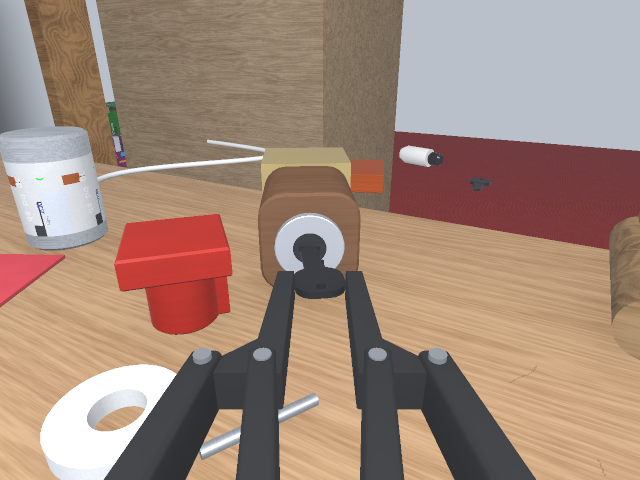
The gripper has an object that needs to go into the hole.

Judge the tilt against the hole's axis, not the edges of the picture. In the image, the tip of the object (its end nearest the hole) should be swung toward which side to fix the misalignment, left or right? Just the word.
right
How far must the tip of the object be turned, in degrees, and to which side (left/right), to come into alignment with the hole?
4.4 degrees, right
